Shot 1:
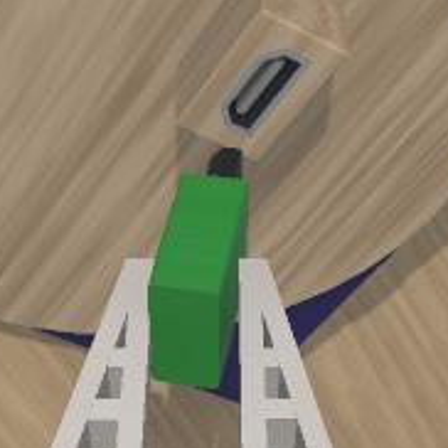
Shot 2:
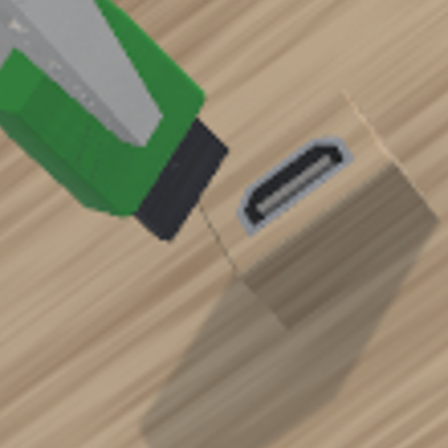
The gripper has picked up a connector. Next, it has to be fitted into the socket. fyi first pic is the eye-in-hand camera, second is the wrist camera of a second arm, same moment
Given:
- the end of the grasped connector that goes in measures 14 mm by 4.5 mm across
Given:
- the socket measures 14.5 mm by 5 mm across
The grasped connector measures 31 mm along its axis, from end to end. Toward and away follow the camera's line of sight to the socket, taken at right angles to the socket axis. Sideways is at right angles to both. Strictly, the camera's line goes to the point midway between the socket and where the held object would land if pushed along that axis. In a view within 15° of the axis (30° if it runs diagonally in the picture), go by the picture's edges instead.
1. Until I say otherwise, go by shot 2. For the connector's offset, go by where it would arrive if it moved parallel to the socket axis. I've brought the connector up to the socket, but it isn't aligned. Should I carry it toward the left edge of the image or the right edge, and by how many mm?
The right edge, 10.5 mm
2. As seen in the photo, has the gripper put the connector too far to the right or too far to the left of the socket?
It has put it too far to the left.
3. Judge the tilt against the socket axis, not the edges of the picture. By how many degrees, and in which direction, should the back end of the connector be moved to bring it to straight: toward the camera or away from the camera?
10°, toward the camera
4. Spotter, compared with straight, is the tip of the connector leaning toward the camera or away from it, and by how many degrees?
Toward the camera, 10°
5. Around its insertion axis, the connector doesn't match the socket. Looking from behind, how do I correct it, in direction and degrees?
Clockwise by 31°
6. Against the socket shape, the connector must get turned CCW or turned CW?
CW
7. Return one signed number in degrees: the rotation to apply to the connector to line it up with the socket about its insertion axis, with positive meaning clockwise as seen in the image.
31
